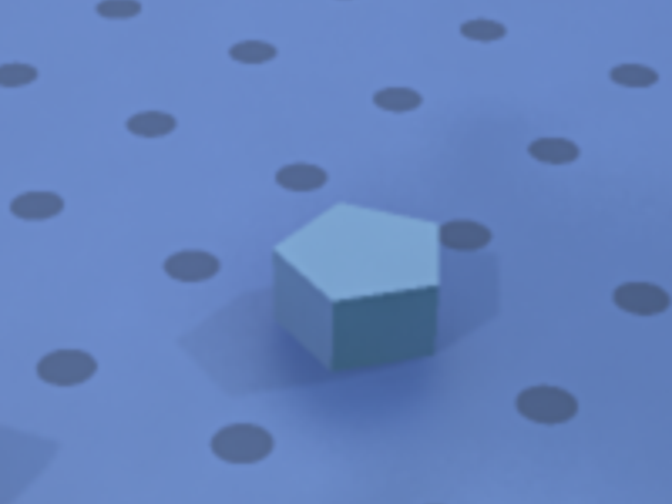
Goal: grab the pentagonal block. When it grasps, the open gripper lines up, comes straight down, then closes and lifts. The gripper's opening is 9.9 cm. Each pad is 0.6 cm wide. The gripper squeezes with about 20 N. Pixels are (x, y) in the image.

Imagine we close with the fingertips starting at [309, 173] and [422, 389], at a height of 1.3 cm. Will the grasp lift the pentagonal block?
Yes.
